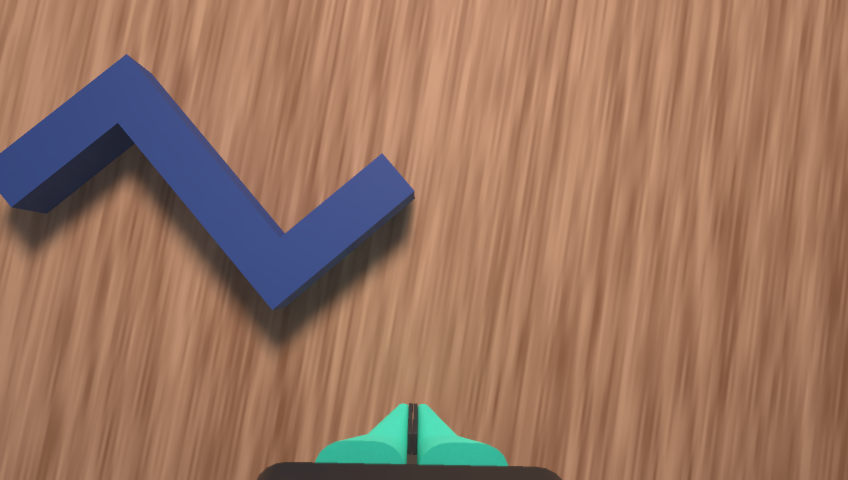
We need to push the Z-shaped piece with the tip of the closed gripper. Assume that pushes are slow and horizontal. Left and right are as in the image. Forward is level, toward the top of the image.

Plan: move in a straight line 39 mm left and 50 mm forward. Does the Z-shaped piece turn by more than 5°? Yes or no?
No

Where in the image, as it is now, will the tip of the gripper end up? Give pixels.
(286, 247)
